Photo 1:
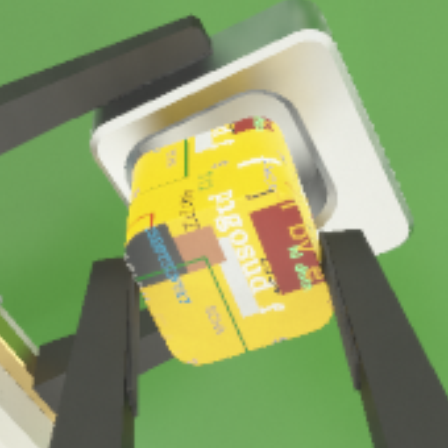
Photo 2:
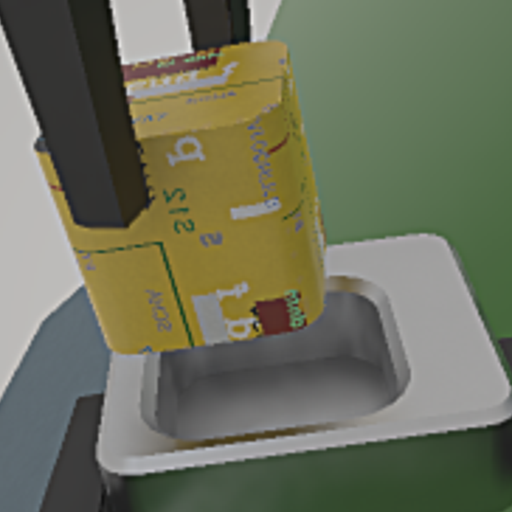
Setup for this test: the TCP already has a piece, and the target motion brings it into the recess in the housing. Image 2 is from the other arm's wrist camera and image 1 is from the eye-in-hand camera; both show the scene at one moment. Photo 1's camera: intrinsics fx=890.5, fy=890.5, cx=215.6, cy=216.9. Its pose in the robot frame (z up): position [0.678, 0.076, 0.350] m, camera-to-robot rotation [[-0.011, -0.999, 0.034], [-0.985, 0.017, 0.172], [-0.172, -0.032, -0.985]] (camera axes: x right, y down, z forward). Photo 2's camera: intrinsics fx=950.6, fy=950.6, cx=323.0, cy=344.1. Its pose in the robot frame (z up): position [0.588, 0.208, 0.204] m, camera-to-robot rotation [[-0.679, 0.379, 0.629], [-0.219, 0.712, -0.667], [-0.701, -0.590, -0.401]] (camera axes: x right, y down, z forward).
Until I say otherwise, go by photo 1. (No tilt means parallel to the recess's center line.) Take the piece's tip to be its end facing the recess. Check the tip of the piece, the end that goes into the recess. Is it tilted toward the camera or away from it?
Away from it
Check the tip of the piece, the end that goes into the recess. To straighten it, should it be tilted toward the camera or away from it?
Toward the camera
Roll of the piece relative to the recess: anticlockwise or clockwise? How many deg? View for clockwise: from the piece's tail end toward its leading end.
clockwise, 6°
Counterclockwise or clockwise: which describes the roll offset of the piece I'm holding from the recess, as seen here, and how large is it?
Clockwise, 6°.
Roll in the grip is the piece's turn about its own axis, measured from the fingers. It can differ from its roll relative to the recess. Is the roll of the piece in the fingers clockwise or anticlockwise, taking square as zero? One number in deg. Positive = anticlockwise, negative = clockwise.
14
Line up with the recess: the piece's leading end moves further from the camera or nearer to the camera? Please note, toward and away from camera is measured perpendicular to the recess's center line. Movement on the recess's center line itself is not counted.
further
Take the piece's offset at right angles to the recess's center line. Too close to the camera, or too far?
Too close.
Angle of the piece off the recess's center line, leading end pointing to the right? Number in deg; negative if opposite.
1
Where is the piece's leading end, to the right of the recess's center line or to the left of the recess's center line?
left
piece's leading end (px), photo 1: [224, 199]
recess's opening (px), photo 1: [233, 186]
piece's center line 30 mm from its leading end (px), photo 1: [231, 278]
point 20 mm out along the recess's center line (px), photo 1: [240, 238]
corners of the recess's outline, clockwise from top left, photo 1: [119, 158], [274, 85], [340, 214], [196, 275]
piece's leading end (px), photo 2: [222, 285]
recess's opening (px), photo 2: [271, 348]
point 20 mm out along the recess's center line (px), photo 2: [254, 240]
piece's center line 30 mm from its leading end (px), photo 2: [170, 101]
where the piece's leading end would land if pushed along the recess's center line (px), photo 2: [234, 354]
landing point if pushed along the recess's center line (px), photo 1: [220, 167]
